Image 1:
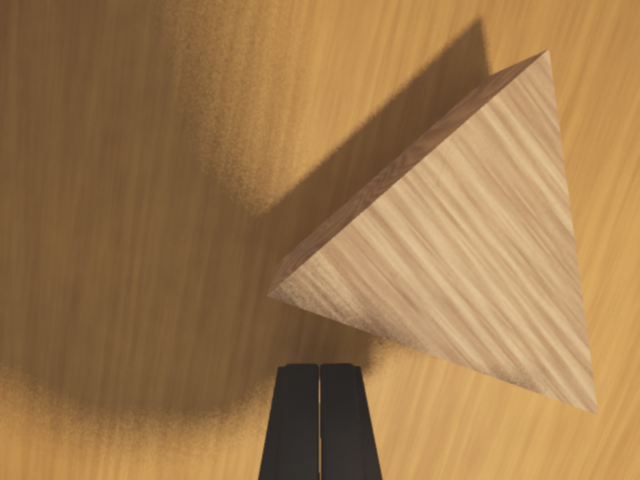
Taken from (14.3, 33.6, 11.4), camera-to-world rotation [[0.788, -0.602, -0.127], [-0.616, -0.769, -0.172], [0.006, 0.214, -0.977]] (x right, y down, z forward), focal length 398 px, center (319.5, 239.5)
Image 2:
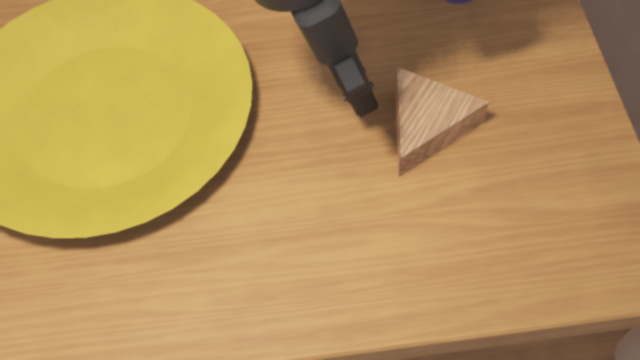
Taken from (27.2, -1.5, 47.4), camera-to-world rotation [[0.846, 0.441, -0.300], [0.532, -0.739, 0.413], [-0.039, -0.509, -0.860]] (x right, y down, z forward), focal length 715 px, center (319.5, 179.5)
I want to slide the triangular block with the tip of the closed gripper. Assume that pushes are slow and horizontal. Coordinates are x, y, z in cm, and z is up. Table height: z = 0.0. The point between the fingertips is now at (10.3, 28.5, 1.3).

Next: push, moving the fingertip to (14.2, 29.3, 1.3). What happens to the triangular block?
It slides along with almost no turn.
